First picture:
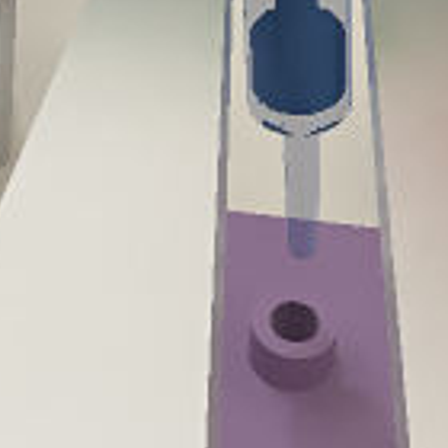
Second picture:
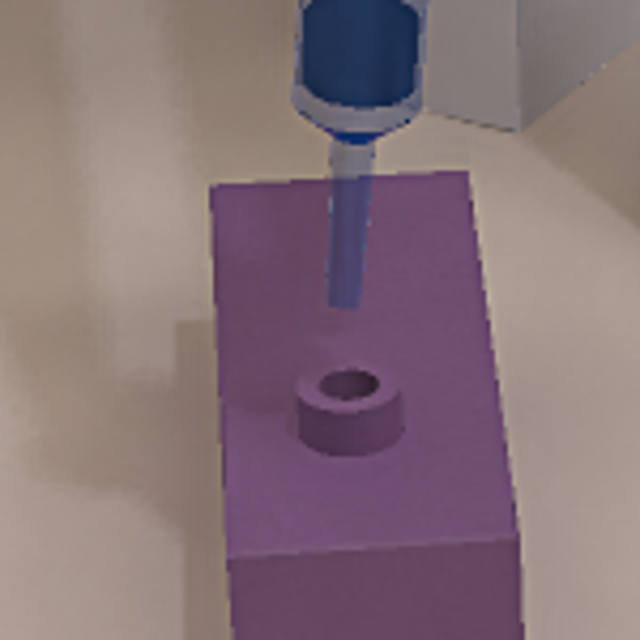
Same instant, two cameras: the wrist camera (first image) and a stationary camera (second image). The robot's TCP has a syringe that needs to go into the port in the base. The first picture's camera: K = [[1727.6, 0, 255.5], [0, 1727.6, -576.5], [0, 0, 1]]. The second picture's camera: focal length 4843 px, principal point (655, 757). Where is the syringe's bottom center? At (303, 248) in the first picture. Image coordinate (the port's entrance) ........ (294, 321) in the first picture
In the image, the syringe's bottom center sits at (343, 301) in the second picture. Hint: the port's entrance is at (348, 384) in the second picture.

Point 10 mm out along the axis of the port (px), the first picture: (302, 249)
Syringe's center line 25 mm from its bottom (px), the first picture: (298, 53)
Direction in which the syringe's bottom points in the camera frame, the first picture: [0.03, 0.95, 0.32]
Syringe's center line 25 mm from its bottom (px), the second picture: (360, 43)
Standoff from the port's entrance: 9.1 mm
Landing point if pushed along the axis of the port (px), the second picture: (348, 391)
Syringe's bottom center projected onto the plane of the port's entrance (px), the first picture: (295, 313)
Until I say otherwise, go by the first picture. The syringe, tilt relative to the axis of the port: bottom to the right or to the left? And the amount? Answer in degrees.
Right, 6°
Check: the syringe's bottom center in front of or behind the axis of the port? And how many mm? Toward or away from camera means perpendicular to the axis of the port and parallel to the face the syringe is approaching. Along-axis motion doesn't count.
Behind, 1.1 mm
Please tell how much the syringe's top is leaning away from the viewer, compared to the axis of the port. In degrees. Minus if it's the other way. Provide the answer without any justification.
1
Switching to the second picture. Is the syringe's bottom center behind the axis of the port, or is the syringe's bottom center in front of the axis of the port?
In front
